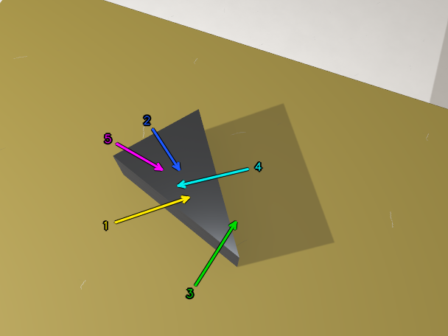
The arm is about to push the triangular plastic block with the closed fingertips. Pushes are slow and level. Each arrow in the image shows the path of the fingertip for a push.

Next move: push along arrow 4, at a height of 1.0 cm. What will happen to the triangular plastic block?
It slides along with almost no turn.
